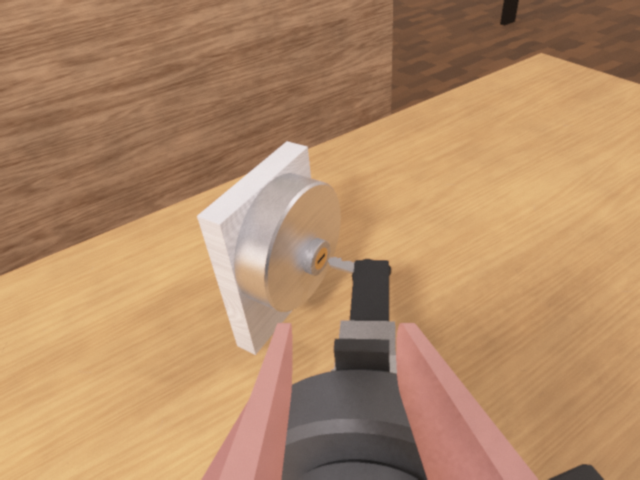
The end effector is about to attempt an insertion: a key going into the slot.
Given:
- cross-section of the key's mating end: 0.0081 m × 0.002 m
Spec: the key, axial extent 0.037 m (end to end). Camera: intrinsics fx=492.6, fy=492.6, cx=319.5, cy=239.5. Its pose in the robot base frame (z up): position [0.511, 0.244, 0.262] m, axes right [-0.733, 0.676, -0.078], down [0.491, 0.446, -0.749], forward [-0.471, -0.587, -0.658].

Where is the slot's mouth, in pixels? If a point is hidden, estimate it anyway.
(321, 258)
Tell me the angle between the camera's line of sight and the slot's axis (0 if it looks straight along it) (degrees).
65°
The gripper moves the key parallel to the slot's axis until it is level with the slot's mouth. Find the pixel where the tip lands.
(321, 257)
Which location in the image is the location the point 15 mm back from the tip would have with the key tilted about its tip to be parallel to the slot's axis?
(351, 268)
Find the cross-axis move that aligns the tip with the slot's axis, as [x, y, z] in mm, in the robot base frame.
[0.0, 0.0, -1.2]
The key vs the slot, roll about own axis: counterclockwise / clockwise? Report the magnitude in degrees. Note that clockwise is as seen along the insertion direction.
Hard to tell from this view: probably between 12° clockwise and 22° counterclockwise. I'd look again from closer, or from another side.
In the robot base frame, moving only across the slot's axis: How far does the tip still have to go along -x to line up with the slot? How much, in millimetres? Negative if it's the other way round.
0.0
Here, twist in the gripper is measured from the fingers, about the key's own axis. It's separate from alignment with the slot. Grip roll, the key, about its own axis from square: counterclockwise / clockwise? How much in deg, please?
Hard to tell from this view: probably between 12° clockwise and 22° counterclockwise. A closer look or another angle would help.
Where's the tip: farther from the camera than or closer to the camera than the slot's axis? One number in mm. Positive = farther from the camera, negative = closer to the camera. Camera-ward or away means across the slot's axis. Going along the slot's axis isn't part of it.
-0.9
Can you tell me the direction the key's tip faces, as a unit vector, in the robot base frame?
[0.29, -0.96, -0.03]
